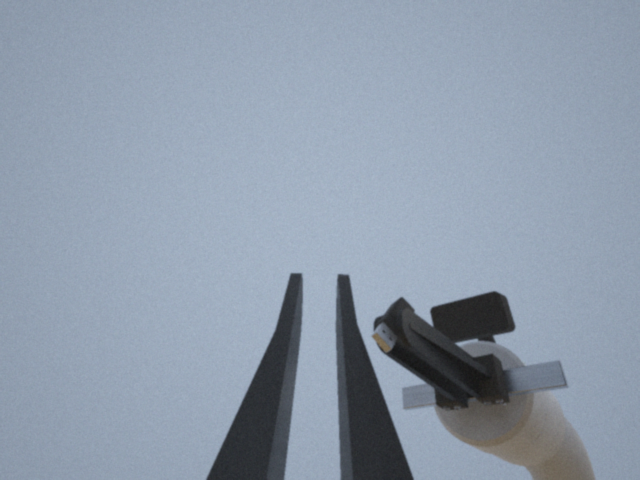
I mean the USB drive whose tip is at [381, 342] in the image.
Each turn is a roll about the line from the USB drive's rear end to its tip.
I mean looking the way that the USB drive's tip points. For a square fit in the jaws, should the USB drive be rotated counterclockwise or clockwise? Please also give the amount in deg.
Counterclockwise, 19 deg
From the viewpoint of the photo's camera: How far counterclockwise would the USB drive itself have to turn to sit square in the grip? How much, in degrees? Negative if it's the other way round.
-19
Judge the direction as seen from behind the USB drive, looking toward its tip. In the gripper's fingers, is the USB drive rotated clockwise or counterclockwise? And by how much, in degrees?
Clockwise, 19 deg
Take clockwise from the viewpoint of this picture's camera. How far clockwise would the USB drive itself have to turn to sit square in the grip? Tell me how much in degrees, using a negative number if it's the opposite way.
19
